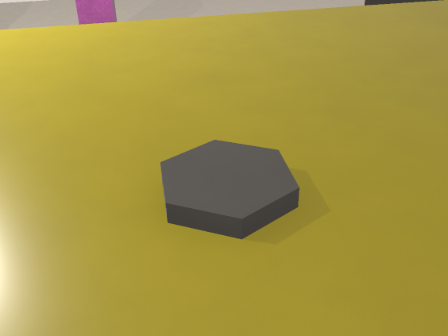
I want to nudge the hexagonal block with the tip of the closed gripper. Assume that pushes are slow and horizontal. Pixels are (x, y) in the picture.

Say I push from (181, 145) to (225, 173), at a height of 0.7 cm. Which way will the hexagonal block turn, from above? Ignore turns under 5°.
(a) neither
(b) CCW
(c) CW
c
